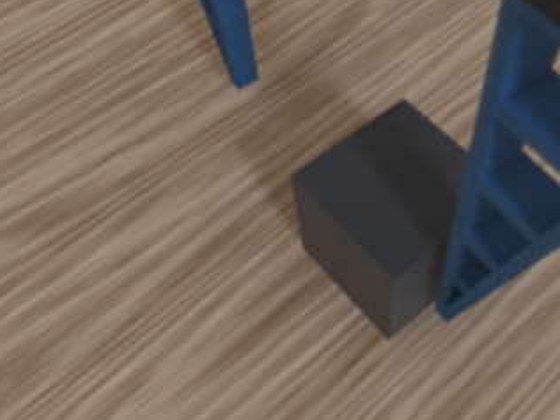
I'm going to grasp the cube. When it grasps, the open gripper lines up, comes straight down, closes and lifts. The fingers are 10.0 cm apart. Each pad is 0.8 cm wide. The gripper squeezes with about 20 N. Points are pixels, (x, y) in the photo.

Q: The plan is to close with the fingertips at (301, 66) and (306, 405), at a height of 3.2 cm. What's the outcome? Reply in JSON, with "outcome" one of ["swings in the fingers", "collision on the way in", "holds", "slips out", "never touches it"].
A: {"outcome": "slips out"}
